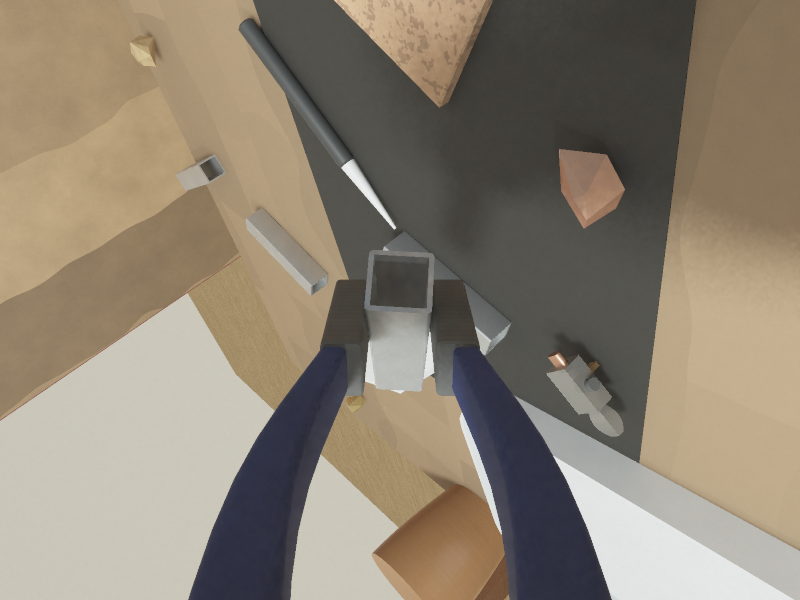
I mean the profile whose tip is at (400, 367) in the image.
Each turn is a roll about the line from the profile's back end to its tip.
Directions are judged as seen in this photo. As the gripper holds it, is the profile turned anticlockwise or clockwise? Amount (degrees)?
Clockwise, 4°
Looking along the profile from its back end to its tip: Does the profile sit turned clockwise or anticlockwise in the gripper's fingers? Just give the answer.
Clockwise
